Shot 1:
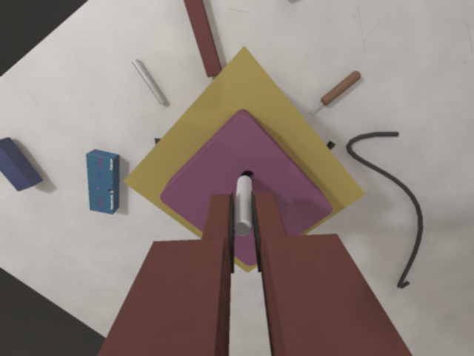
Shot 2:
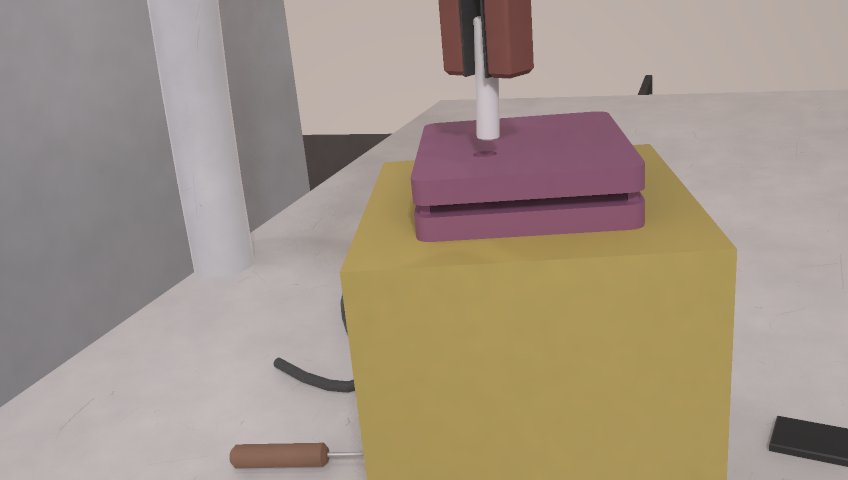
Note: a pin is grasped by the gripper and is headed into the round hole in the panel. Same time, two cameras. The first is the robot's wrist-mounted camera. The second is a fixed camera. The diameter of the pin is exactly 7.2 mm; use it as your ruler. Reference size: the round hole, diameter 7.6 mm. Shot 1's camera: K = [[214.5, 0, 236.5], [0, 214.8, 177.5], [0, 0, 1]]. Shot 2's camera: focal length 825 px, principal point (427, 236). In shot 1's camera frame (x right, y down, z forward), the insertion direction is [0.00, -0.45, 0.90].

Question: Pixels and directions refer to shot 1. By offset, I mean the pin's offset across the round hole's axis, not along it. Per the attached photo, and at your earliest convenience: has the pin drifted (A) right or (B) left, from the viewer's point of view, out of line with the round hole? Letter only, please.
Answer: B
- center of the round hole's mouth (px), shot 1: (247, 176)
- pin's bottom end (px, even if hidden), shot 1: (244, 181)
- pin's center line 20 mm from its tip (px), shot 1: (243, 202)
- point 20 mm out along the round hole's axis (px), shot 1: (249, 196)
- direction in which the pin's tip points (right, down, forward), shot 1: [0.05, -0.45, 0.89]
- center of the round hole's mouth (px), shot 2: (484, 153)
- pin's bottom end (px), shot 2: (488, 138)
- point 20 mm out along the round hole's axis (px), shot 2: (480, 91)
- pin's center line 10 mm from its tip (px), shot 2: (487, 106)
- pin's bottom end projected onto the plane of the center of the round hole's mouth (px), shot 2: (489, 154)
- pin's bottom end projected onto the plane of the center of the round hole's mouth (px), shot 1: (244, 177)
